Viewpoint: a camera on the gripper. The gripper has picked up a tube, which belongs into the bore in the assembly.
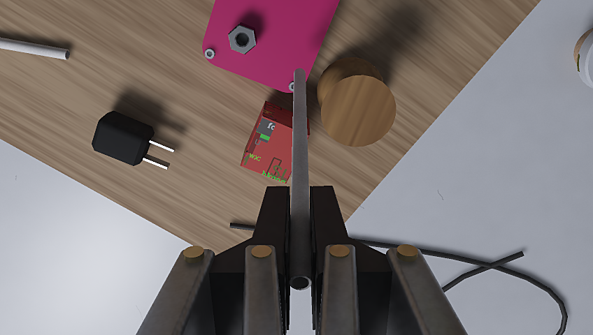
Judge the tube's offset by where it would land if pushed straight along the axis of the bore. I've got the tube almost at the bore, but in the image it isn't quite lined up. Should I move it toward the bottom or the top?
top
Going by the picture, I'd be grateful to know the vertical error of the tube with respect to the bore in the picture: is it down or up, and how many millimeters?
Down, 15.7 mm
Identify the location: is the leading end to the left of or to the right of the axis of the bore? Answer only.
right
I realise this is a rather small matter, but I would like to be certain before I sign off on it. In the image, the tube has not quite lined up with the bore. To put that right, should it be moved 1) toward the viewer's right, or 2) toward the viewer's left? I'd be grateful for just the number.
2
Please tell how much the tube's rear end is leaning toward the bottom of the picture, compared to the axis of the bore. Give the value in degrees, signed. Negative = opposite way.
+9
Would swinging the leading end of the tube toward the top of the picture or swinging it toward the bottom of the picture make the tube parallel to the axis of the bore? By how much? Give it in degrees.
down, 9°
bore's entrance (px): (242, 39)
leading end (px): (299, 73)
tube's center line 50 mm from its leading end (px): (299, 120)
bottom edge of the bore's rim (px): (242, 46)
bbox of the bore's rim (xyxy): [235, 33, 248, 46]
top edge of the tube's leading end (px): (299, 68)
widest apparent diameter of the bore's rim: 13 px
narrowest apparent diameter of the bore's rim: 12 px
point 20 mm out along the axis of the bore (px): (237, 46)
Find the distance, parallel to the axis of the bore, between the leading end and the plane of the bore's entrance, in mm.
Hard to tell when looking along the axis: probably 0 to 14 mm. A look from the side would settle it.
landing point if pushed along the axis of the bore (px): (299, 70)
